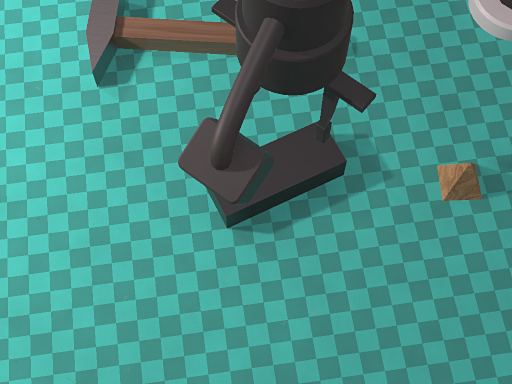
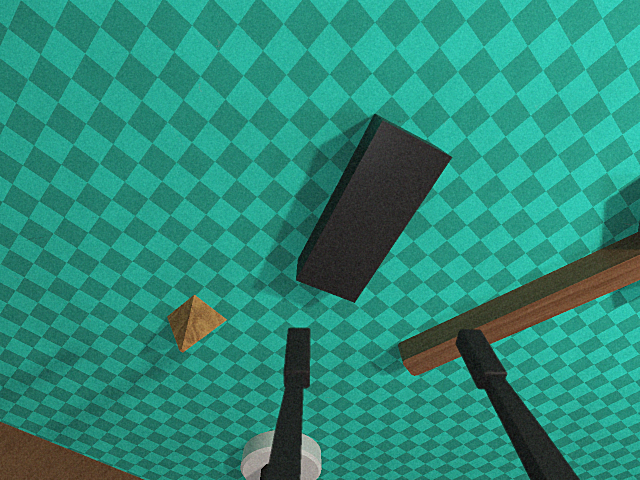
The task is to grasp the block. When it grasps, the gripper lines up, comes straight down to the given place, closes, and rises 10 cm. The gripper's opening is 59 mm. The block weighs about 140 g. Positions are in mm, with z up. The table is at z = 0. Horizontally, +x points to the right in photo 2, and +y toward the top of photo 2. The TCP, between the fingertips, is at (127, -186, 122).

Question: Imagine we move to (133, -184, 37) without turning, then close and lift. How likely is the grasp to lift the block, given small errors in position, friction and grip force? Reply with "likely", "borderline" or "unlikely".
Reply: unlikely

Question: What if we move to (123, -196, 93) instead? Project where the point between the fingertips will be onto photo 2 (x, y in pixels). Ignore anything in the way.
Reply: (362, 307)

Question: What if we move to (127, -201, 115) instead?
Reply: (377, 348)

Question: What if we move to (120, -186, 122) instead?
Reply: (364, 336)

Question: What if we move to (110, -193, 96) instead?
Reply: (335, 307)
